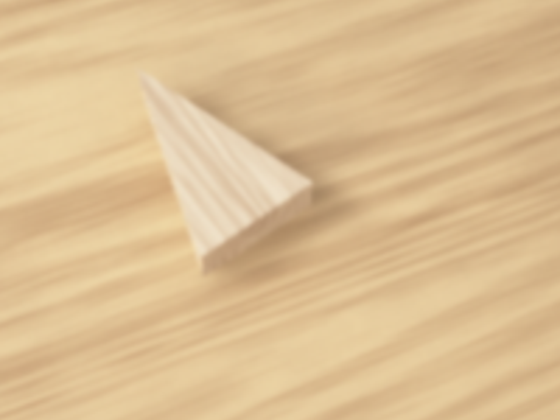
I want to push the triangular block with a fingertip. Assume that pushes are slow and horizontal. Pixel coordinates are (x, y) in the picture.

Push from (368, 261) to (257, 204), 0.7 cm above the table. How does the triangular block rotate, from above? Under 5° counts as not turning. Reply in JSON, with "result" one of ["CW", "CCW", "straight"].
{"result": "straight"}
